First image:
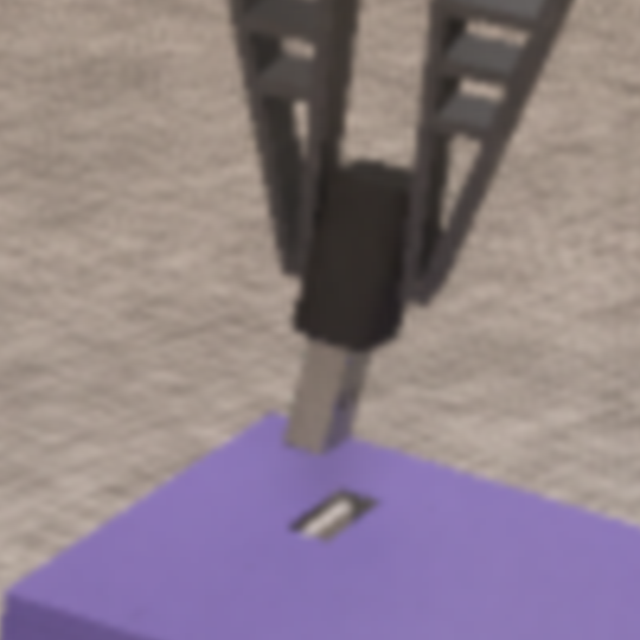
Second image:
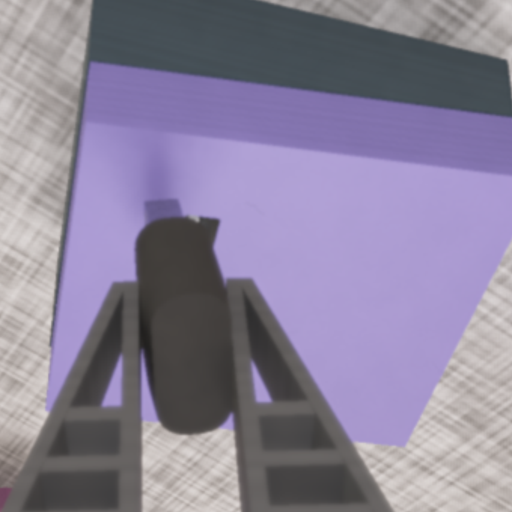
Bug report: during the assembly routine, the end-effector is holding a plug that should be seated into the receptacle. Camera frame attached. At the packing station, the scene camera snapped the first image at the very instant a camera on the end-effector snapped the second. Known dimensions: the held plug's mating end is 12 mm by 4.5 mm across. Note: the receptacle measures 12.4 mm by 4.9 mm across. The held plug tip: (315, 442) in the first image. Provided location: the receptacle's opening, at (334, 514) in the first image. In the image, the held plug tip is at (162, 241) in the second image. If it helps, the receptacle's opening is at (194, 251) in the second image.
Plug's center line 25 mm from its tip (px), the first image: (376, 213)
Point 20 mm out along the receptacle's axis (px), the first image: (352, 337)
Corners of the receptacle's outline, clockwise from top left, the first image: (285, 528), (340, 488), (382, 501), (328, 541)
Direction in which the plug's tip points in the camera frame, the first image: [-0.30, 0.92, 0.26]
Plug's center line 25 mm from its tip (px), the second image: (187, 345)
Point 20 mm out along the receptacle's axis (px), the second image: (200, 360)
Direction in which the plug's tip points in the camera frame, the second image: [-0.09, -0.44, 0.89]
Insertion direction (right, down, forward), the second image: [0.00, -0.65, 0.76]
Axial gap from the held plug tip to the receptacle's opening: 0.5 cm
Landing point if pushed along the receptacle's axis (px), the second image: (162, 217)
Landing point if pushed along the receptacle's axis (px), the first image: (311, 483)
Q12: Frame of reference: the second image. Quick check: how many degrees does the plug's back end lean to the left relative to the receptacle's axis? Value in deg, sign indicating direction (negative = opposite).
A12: -6
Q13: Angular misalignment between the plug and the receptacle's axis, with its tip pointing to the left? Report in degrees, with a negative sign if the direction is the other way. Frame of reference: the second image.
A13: 6
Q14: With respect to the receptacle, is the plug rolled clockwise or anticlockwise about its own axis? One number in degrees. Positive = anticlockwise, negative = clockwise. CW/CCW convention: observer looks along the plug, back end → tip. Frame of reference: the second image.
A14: 11
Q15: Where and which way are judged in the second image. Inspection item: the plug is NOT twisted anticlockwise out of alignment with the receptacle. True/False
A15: False
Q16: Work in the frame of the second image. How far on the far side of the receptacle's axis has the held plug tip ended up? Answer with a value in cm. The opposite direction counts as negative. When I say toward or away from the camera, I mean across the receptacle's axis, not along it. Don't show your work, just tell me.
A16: -0.6
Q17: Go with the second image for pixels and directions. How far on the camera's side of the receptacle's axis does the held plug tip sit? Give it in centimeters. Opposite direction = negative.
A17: 0.6
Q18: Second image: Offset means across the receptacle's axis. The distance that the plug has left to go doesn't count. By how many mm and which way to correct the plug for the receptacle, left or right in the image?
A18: 4 mm right
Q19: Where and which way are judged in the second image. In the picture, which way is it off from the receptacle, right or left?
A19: left
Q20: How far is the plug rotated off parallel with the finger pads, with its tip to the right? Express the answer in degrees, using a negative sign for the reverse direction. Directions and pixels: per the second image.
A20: -5
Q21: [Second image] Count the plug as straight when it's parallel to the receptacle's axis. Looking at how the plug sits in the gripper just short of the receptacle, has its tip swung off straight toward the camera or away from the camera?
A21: Its tip has swung 14° away from the camera.
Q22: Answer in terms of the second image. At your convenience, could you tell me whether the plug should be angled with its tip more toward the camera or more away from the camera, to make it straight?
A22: Toward
